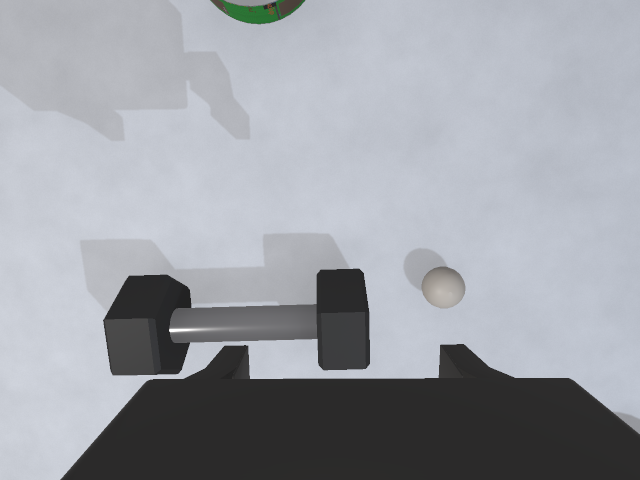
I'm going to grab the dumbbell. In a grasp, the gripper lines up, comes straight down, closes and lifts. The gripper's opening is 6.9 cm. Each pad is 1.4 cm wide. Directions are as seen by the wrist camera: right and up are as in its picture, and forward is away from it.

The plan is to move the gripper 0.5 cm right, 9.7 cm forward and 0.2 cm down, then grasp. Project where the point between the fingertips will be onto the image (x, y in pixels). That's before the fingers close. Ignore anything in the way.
(342, 314)

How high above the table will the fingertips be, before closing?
5.6 cm

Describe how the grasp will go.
It slips out of the fingers as they lift.

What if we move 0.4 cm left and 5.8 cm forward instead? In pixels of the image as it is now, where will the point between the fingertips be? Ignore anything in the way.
(329, 324)
